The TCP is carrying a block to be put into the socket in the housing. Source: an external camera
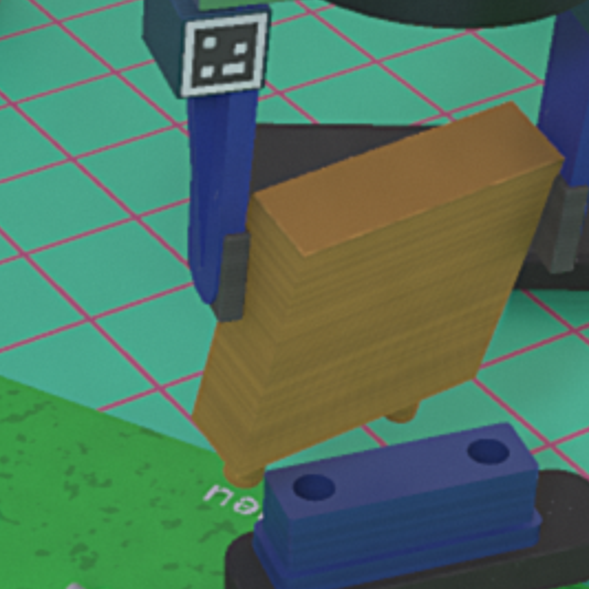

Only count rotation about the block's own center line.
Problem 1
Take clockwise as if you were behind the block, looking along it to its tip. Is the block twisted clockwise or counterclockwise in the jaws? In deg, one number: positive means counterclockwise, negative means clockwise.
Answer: 16

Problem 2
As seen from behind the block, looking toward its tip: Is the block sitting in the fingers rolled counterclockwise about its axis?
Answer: Yes
